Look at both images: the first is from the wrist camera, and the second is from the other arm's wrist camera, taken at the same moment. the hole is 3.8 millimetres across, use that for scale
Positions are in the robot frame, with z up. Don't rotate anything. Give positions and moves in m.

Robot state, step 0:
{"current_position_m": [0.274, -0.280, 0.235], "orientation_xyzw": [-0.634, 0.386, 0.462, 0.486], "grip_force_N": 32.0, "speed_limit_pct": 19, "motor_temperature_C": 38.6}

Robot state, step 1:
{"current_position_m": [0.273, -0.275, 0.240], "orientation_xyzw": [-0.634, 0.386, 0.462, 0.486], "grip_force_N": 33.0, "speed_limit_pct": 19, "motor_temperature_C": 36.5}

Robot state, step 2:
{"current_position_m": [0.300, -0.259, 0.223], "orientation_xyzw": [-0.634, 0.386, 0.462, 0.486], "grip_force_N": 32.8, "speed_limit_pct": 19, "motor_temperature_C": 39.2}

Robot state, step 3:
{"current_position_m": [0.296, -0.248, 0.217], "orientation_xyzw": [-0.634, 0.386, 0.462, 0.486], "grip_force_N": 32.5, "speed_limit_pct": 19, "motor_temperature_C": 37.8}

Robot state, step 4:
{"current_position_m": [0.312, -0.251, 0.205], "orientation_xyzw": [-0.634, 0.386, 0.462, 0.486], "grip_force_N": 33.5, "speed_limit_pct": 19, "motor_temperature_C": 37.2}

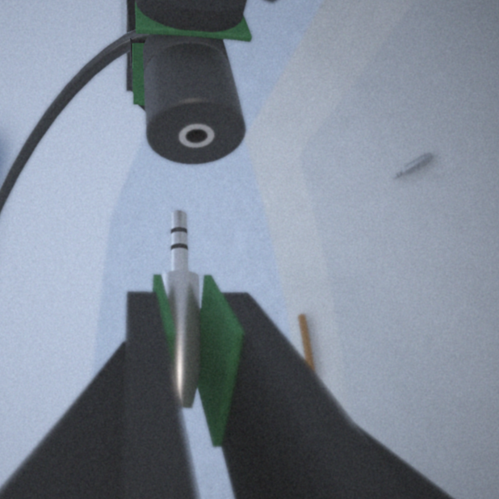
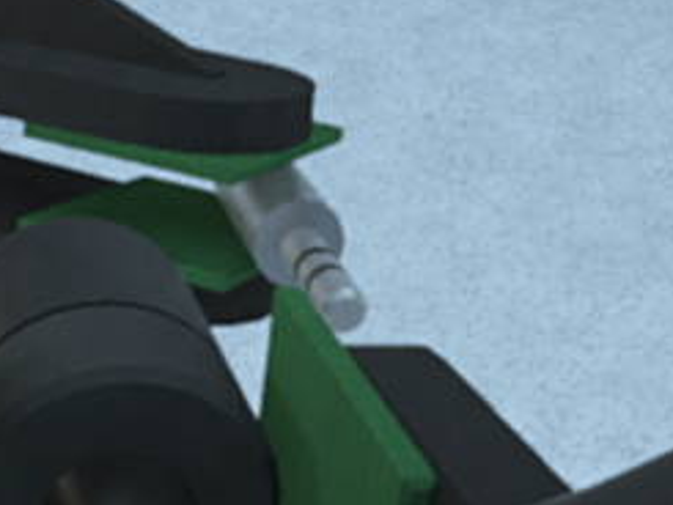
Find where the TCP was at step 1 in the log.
[0.273, -0.275, 0.240]
